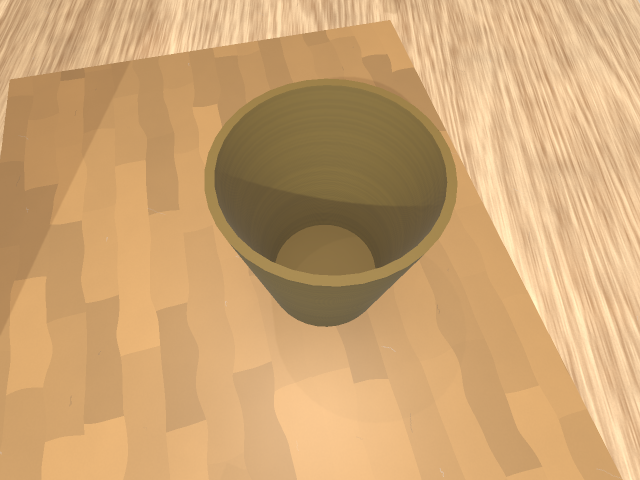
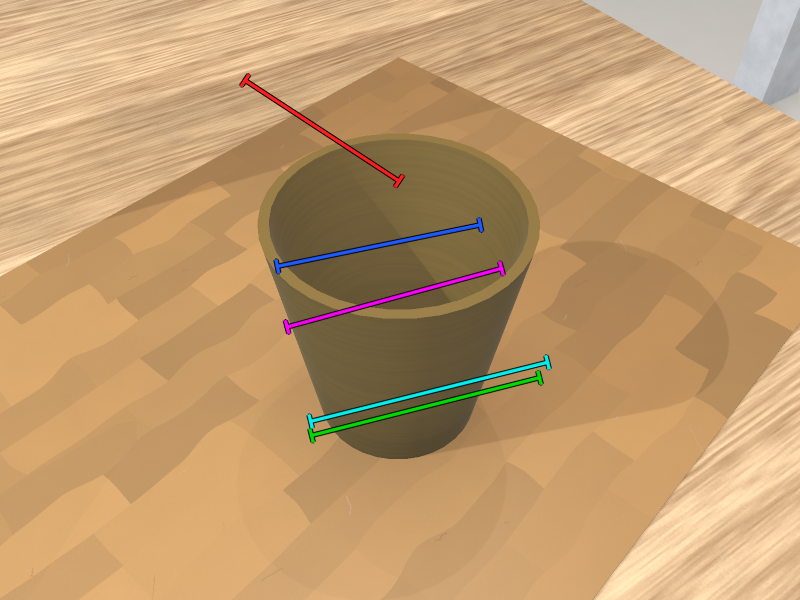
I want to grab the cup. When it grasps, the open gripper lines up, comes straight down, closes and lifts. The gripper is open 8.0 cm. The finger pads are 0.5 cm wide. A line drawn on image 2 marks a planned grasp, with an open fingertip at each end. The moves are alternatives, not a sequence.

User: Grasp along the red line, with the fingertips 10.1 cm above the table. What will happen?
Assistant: The fingers miss it, and close on air.

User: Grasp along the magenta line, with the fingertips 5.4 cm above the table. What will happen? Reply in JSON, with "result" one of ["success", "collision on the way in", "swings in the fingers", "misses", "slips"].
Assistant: {"result": "collision on the way in"}
